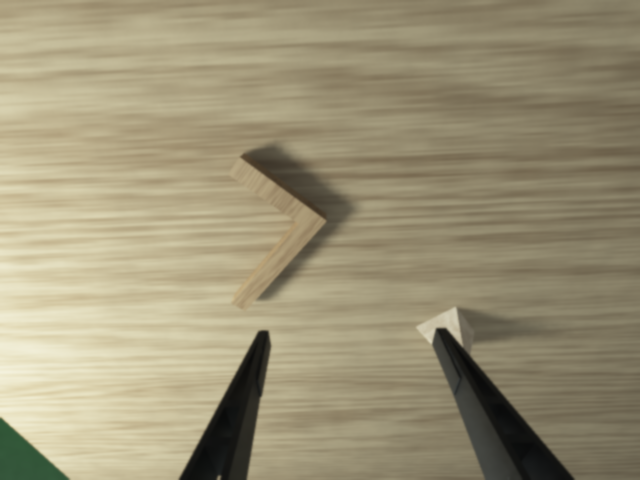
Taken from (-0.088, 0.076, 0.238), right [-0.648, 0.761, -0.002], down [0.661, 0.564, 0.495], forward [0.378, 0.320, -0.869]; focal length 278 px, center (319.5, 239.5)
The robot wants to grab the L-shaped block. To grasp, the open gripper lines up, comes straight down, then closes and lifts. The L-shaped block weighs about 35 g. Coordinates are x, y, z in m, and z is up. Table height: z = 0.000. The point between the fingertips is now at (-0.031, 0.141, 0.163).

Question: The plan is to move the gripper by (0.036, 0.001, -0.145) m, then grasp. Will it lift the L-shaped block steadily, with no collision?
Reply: No.
